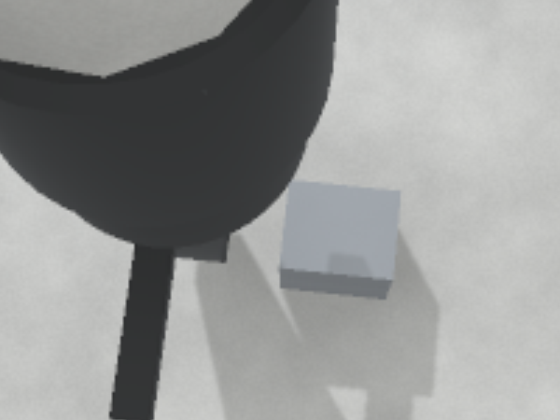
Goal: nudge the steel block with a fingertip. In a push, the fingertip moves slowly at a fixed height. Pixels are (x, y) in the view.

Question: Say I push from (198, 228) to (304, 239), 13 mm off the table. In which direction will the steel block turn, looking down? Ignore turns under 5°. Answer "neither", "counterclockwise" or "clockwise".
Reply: neither
